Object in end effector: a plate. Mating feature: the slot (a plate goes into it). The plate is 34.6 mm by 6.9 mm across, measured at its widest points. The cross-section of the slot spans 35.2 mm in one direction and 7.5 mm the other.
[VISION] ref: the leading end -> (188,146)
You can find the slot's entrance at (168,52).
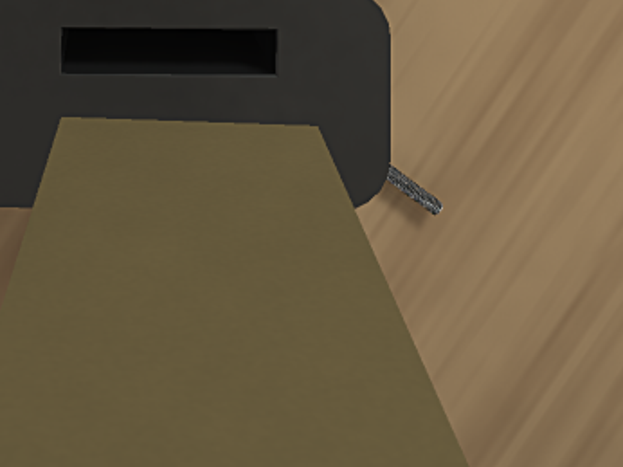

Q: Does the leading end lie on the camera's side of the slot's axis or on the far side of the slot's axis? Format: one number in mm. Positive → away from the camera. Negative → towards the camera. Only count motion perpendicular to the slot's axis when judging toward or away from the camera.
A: 5
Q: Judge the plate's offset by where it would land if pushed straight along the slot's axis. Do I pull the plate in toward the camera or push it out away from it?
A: Pull it in toward the camera, 5 mm.
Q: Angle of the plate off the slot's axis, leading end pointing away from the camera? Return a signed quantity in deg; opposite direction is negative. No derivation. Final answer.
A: 1
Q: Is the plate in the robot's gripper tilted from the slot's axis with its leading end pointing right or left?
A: right
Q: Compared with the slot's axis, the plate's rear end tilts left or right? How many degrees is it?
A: left, 3°
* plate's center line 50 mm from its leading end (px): (199,332)
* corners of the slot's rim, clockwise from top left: (61,28), (276,30), (276,75), (61,73)
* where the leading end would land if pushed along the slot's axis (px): (174,80)
